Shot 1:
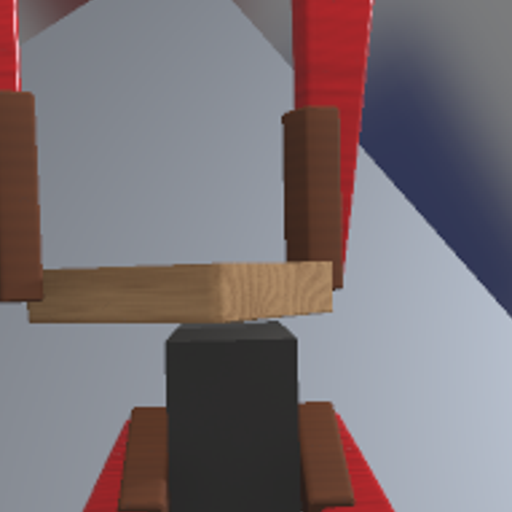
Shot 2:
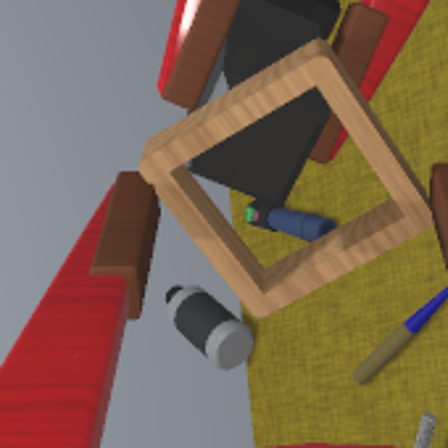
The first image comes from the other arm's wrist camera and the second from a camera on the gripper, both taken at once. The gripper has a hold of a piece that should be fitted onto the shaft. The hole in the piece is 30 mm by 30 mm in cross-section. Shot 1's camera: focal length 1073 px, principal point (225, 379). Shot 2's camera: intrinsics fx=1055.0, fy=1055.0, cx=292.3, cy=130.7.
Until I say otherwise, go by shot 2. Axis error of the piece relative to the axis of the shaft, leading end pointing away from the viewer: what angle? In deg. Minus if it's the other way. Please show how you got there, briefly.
Leading end at (288, 171)
10 mm back along its center line: (288, 198)
If it were straight, that would be at (288, 198)
The difference has a component of 0.0 px away from the viewer
At about 5.05 px/mm, that's 0.0 / 5.05 = 0.0 mm
Its back end leans asin(0.0 / 10) = 0° that way
Answer: 0

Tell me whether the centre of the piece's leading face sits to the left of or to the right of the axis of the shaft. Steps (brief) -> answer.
Leading end at (288, 171), shaft at (253, 146)
Gap along the axis ≈ 1.3 mm
Pushed straight on, it lands at (287, 168)
Its miss has a component of 34.9 px to the right
Scale that way ≈ 5.47 px/mm
Offset = 34.9 / 5.47 = 6.4 mm
Answer: right

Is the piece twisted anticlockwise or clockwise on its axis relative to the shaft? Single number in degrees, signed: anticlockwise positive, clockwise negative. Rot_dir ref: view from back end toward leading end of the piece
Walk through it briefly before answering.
Across its leading end, its midline runs from (200, 221) to (379, 119)
Matched to the shaft, that would run from (245, 254) to (334, 82)
So it's rolled about 33° clockwise
Answer: -33

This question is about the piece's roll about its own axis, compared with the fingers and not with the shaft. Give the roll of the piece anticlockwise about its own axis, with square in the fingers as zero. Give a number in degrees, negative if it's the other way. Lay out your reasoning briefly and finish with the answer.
Across its leading end, its midline runs from (200, 221) to (379, 119)
Square in the fingers, that would run from (182, 174) to (393, 168)
So it's rolled about 31° anticlockwise
Answer: 31

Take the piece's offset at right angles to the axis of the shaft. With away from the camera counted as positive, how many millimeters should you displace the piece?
-4.4 mm

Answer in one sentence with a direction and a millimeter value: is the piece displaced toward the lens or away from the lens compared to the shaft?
It is displaced 4.4 mm away from the lens.
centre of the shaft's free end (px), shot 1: (229, 324)
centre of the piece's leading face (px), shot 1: (185, 317)
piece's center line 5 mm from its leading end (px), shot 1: (184, 288)
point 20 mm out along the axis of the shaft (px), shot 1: (226, 205)
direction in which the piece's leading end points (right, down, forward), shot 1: [0.03, 0.99, 0.10]
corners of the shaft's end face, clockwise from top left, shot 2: (228, 88), (316, 125), (276, 201), (190, 167)
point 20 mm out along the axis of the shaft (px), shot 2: (251, 199)
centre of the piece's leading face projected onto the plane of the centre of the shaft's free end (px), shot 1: (185, 325)
